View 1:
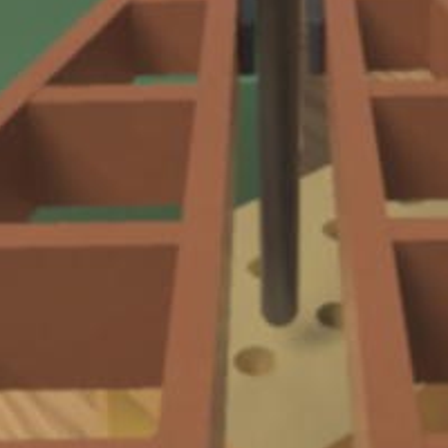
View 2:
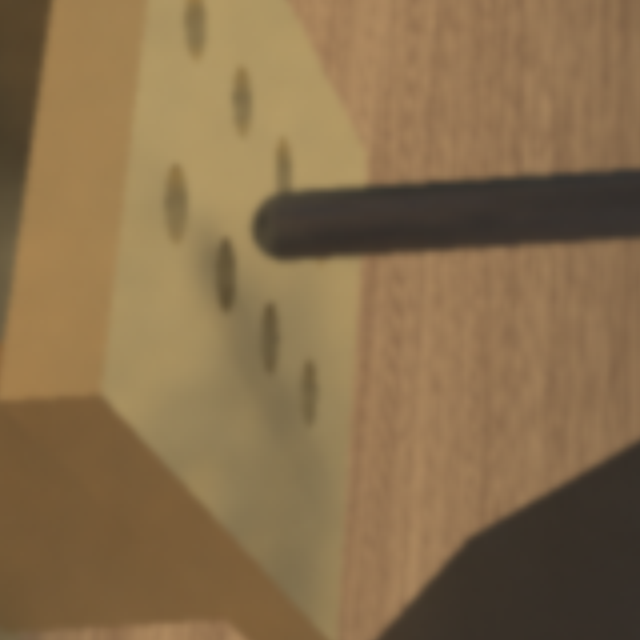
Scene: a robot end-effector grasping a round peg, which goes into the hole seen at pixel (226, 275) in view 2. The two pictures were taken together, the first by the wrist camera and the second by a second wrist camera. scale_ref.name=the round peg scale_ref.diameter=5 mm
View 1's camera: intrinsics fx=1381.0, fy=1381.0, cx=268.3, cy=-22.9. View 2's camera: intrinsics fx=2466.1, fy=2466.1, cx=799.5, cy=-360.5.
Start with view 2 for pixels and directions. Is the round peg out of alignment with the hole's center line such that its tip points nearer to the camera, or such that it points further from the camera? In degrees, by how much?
0°
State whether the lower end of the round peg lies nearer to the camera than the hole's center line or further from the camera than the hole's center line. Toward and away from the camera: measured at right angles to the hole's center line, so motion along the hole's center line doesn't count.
nearer
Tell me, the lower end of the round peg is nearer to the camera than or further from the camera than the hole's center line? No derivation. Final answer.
nearer
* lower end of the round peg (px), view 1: [279, 323]
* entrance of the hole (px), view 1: [337, 315]
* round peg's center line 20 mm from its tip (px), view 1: [279, 186]
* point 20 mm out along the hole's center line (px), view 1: [339, 185]
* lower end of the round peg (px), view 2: [252, 228]
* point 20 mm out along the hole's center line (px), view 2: [492, 258]
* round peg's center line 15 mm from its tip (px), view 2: [462, 214]
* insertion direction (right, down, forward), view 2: [-1.00, 0.07, 0.02]
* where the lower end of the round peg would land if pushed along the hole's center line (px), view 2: [187, 232]
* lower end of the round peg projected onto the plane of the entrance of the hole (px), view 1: [279, 352]
